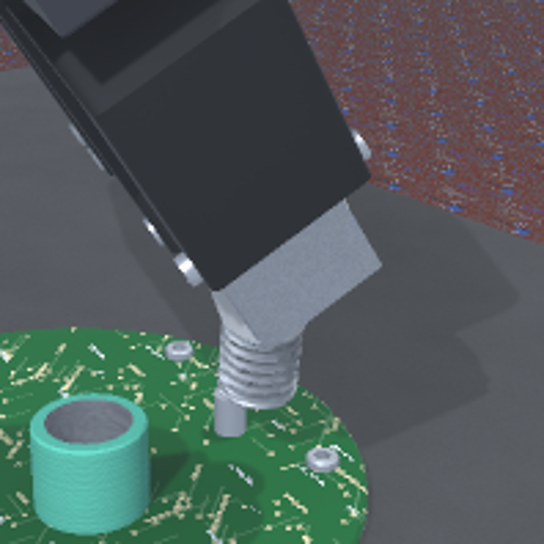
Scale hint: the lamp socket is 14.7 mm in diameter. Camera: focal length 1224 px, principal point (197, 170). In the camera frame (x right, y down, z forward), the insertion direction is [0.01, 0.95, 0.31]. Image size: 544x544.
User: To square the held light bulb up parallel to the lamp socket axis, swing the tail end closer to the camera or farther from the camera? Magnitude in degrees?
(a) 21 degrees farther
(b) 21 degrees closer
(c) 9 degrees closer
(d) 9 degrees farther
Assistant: d
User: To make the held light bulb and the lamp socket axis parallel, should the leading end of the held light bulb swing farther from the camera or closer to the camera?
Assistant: closer
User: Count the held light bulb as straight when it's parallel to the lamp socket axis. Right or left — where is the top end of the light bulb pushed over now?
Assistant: It is pushed over to the right.
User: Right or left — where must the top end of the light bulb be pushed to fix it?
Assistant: It must be pushed to the left.
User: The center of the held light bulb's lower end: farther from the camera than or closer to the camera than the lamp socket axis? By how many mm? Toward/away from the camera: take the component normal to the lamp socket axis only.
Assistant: farther, 8.2 mm
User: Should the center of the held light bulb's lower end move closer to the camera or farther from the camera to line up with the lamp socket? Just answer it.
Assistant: closer
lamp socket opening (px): (88, 421)
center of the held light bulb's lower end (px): (256, 386)
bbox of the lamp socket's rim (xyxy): [44, 399, 133, 444]
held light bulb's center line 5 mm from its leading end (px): (258, 362)
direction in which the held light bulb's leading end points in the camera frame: [-0.06, 0.89, 0.45]
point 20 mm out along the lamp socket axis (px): (84, 309)
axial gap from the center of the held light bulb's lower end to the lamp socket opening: 1.2 mm
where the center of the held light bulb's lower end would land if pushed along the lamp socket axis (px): (256, 392)
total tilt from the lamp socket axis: 9 degrees
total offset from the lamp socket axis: 29.4 mm
